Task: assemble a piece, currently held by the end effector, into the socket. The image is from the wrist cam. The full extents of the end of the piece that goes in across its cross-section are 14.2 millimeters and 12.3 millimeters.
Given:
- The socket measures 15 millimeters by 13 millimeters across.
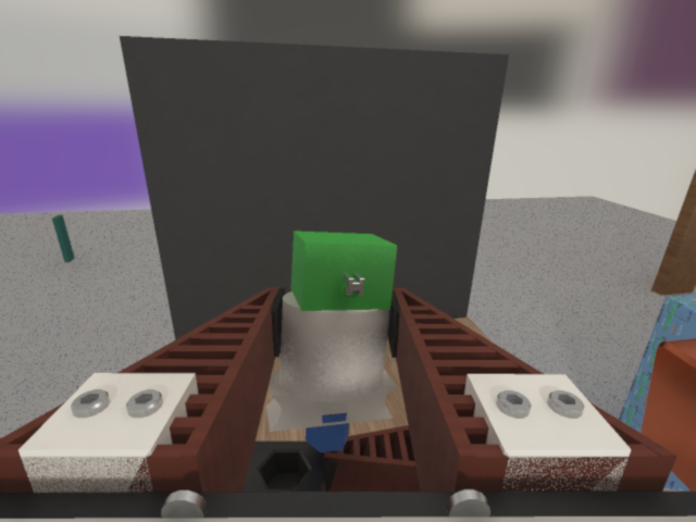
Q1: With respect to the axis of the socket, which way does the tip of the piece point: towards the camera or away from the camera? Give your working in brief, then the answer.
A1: Tip at (327, 438)
50 mm back along its center line: (339, 287)
If it were straight, that would be at (326, 294)
The difference has a component of 8.5 px away from the camera
At about 1.46 px/mm, that's 8.5 / 1.46 = 5.8 mm
Its back end leans asin(5.8 / 50) = 7° that way, so its tip points towards the camera
So: Towards
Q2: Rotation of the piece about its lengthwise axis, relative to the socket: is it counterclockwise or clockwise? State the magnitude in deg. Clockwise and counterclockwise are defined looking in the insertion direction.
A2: 15° counterclockwise
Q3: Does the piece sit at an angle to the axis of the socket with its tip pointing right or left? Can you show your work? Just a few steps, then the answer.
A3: Tip at (327, 438)
50 mm back along its center line: (339, 287)
If it were straight, that would be at (326, 294)
The difference has a component of 14.6 px right
At about 3.54 px/mm, that's 14.6 / 3.54 = 4.1 mm
Its back end leans asin(4.1 / 50) = 5° that way, so its tip points left
So: Left
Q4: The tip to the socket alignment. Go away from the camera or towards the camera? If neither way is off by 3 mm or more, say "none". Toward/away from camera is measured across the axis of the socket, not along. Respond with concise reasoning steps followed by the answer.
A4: Tip at (327, 438), socket at (284, 467)
Gap along the axis ≈ 4.1 mm
Pushed straight in, it lands at (327, 448)
Its miss has a component of 15.3 px away from the camera
Scale that way ≈ 2.62 px/mm
Offset = 15.3 / 2.62 = 5.8 mm
So: Towards
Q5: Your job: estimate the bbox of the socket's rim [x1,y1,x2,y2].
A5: [260, 450, 307, 487]
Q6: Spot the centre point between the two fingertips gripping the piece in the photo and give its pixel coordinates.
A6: (336, 309)
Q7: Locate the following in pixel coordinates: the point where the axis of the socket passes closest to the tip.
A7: (283, 457)
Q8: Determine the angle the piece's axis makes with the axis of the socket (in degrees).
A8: 8
